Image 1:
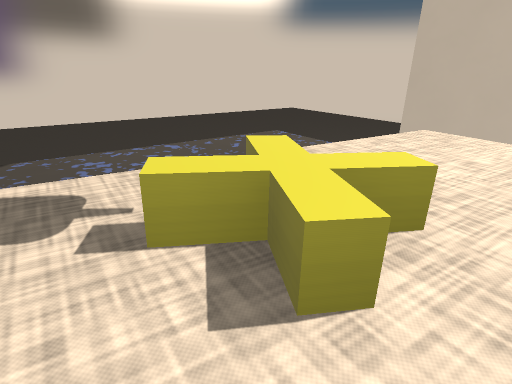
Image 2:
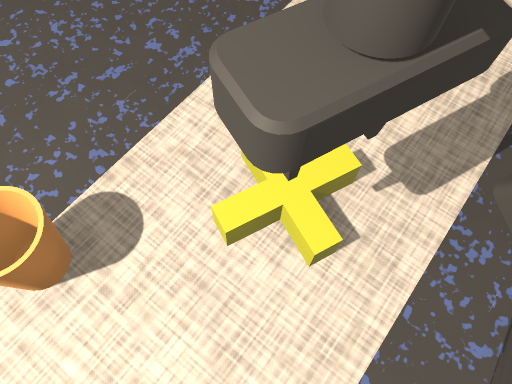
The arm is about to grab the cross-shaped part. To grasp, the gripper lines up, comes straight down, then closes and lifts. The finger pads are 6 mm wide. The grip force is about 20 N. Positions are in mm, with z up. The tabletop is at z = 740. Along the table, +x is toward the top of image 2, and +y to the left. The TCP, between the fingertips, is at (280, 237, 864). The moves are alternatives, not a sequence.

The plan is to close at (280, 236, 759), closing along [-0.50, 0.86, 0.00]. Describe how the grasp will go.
It's held firmly, and lifts cleanly.

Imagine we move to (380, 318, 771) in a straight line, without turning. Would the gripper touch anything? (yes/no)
no

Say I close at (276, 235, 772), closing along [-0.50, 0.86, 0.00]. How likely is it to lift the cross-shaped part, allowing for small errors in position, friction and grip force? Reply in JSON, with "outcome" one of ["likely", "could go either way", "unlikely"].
{"outcome": "could go either way"}

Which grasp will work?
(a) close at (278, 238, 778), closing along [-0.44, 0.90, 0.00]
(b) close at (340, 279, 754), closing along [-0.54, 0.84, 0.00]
(b)

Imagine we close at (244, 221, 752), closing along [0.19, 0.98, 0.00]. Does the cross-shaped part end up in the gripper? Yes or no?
No

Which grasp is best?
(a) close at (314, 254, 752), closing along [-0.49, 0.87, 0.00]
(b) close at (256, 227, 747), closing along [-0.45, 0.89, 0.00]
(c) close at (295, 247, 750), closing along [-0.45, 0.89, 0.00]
(b)
